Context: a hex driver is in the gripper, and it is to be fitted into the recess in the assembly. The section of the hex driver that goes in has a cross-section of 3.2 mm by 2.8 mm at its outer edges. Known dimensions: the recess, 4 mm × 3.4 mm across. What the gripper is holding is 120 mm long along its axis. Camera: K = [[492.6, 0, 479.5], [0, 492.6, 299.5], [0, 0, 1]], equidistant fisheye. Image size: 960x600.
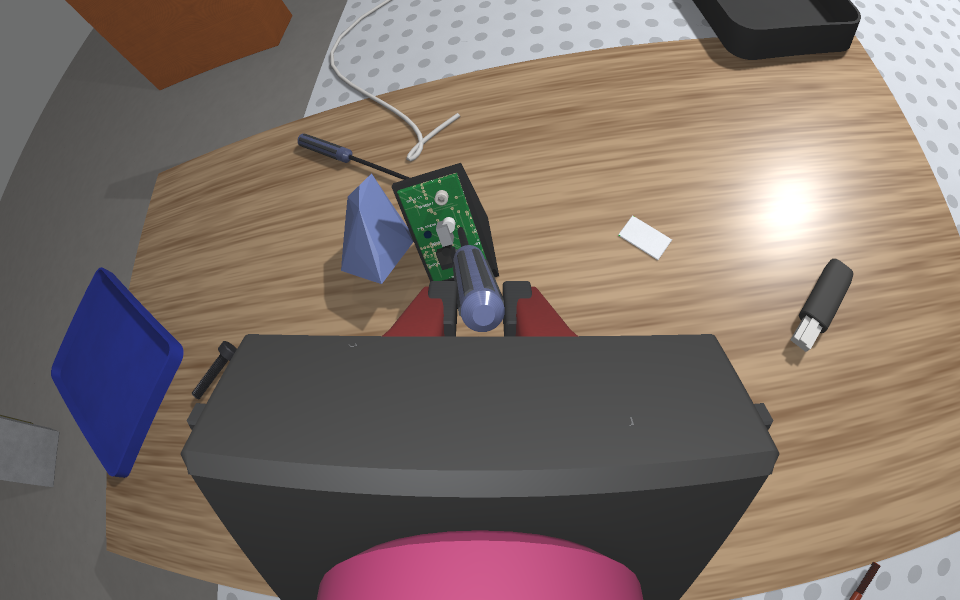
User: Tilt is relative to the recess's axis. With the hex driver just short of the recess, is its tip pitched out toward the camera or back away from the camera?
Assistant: Back away from the camera
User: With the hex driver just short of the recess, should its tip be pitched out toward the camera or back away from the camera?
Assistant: Out toward the camera
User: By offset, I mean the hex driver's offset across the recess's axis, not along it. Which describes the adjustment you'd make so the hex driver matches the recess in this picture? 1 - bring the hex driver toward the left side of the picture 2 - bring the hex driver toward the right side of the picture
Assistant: 1
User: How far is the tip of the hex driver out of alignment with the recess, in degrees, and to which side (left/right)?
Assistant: 2.7 degrees, left
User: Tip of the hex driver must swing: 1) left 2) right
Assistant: 2
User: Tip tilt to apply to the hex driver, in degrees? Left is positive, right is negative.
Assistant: -2.7°
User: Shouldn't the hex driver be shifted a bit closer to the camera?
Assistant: Yes
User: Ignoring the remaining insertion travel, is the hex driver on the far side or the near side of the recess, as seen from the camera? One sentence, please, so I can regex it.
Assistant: It is on the far side.
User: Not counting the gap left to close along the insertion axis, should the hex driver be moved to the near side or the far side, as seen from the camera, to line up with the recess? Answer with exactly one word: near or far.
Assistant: near
